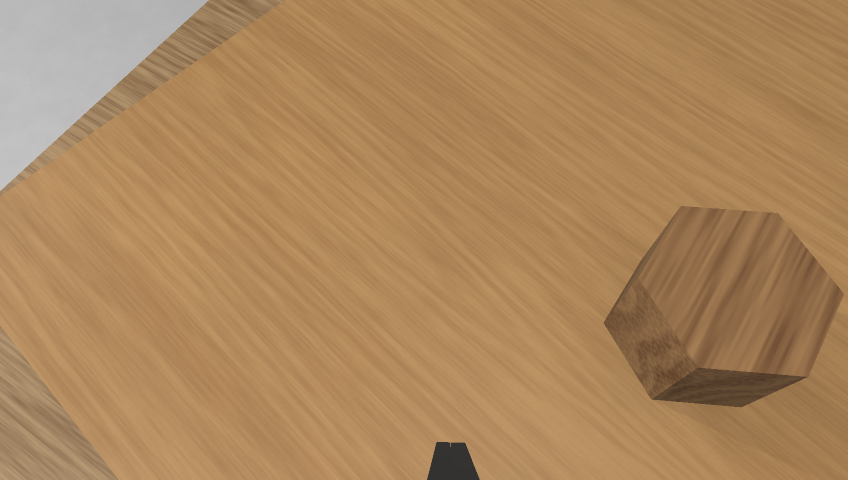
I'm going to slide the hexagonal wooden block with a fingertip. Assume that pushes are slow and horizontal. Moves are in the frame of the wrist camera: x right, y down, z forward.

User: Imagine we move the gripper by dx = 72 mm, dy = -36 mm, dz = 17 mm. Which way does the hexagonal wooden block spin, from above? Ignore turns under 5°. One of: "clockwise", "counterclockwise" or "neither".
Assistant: neither
